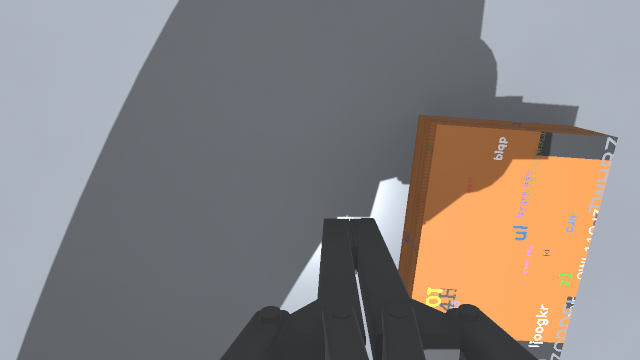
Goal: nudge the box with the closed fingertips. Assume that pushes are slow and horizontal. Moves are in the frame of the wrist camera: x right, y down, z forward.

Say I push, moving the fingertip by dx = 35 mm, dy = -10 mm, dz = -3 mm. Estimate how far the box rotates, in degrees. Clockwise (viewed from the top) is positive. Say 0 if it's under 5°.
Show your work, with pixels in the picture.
The push goes from (348, 230) to (446, 204).
In the picture, it goes mostly right.
The center of mass is at (488, 237). Projected to the push's height, it's at (491, 240).
The push's line passes above the center of mass.
Pushing right, above the center of mass, turns it clockwise.
Answer: 16

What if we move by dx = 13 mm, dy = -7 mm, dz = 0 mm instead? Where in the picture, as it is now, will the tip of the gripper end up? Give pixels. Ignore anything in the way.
(384, 212)

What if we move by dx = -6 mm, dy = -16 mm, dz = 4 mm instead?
(332, 185)

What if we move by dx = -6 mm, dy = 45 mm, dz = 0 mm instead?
(331, 354)

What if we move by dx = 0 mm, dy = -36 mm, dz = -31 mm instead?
(356, 121)

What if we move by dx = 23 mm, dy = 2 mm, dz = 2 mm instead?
(412, 237)

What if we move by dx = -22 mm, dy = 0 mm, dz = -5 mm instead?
(288, 232)
